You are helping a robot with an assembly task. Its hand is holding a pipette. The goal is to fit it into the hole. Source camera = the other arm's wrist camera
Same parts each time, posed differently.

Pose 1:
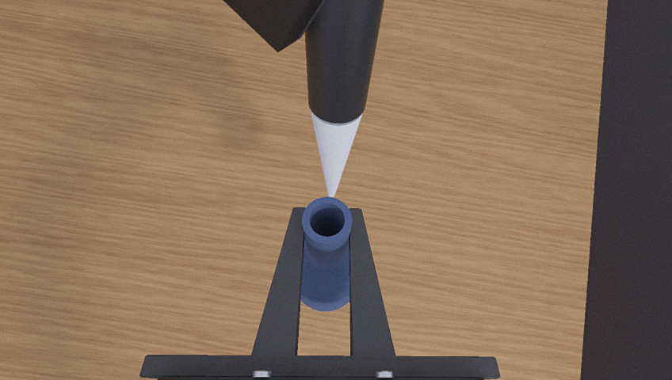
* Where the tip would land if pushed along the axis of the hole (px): [330, 209]
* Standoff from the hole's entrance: 1.3 cm

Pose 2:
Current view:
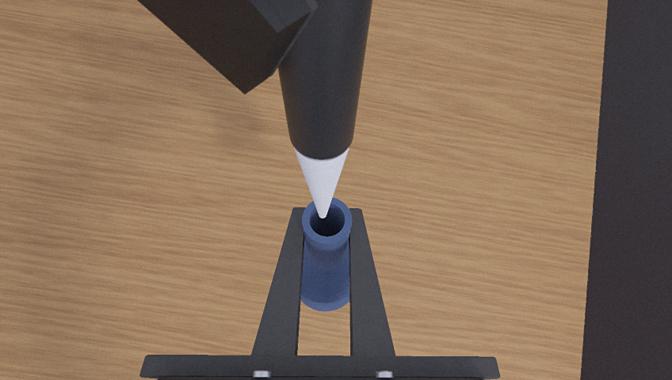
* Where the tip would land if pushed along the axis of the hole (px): [322, 230]
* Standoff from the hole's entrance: 1.5 cm

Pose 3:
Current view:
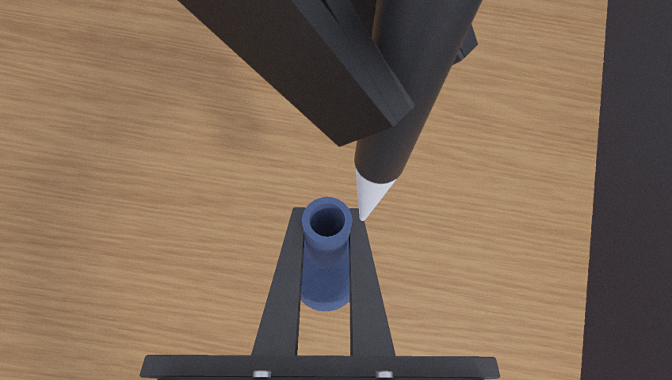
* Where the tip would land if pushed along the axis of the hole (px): [362, 217]
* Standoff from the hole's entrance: 0.0 cm

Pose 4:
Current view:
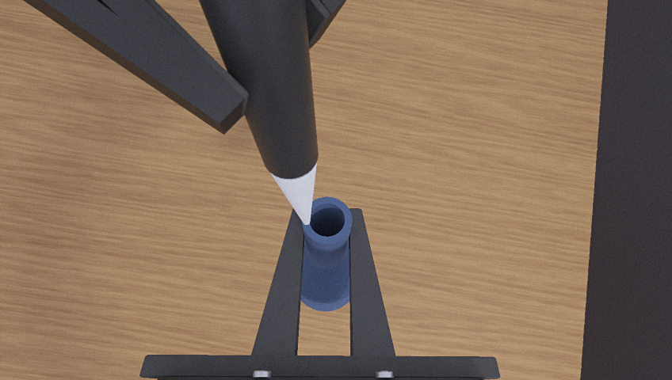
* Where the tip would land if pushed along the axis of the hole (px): [307, 227]
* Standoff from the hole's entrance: 0.6 cm

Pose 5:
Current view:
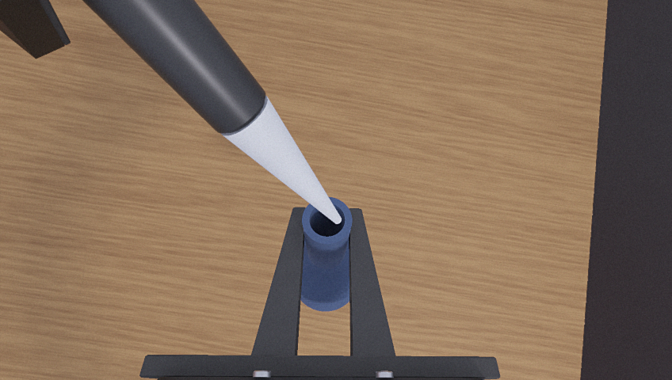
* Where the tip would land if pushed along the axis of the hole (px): [335, 242]
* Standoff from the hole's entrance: 2.2 cm

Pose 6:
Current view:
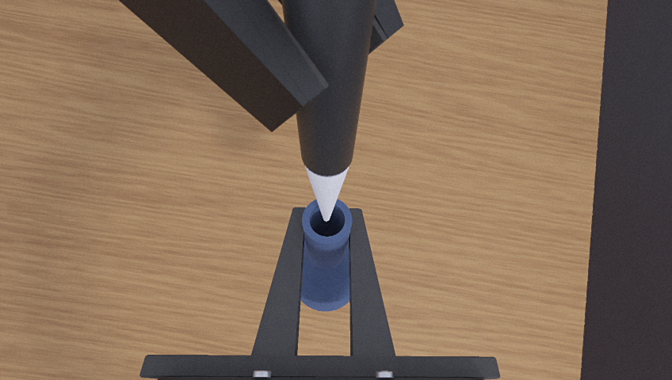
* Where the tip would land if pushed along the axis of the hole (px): [326, 219]
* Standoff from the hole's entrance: 0.2 cm

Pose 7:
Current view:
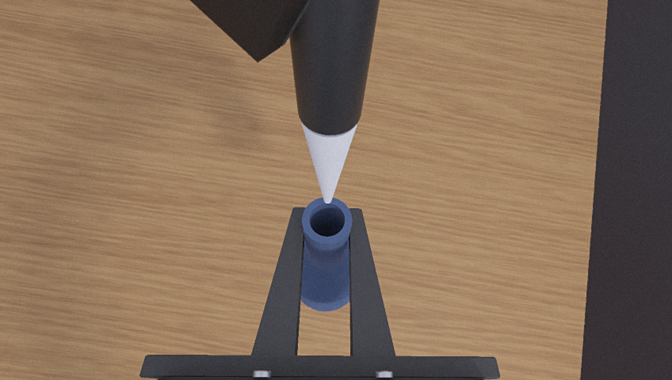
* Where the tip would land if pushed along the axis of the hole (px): [327, 219]
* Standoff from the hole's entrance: 1.7 cm

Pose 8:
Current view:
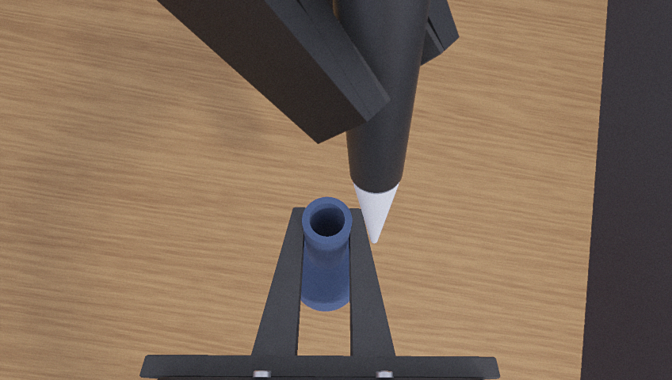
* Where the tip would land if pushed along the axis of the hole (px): [373, 242]
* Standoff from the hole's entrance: 0.3 cm
